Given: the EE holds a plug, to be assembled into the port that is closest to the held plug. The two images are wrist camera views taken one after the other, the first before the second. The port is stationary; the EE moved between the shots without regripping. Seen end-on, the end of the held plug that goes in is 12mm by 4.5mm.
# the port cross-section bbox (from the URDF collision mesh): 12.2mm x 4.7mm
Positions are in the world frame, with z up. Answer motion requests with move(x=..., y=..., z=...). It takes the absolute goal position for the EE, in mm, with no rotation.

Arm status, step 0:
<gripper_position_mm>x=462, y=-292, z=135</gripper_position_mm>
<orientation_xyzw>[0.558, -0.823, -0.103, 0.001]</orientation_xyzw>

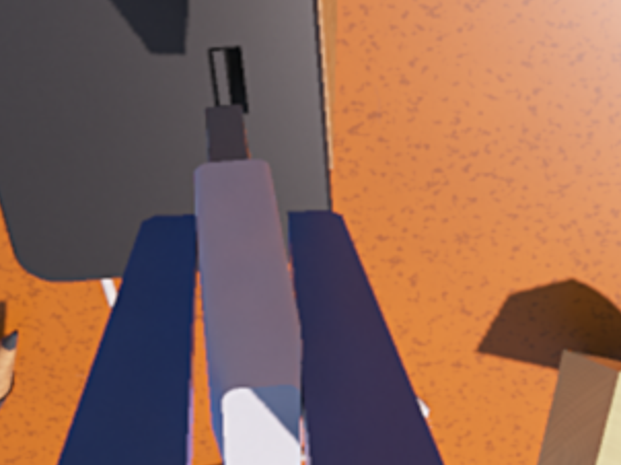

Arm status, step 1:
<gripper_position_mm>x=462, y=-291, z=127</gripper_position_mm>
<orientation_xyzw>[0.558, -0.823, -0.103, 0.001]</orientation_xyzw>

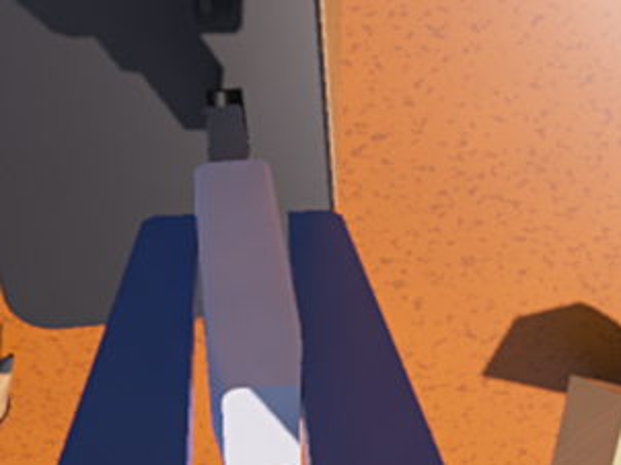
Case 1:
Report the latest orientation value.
[0.558, -0.823, -0.103, 0.001]

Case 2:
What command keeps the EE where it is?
move(x=462, y=-291, z=127)
